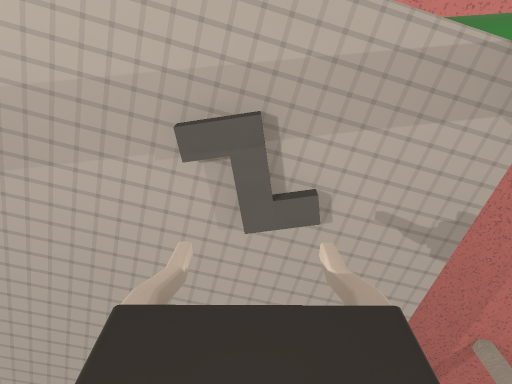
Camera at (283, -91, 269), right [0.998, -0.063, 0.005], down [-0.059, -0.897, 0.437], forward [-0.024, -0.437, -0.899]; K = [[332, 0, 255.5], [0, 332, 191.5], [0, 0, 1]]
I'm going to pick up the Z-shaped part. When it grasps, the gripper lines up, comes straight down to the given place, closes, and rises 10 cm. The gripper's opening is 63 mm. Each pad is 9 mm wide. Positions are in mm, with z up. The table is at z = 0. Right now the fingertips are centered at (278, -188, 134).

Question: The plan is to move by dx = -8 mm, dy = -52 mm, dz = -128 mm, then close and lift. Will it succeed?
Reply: No.

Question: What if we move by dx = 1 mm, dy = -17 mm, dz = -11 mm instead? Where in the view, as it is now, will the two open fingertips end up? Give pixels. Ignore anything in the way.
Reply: (202, 261) and (317, 262)

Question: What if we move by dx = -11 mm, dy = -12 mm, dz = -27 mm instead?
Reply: (183, 239) and (291, 239)
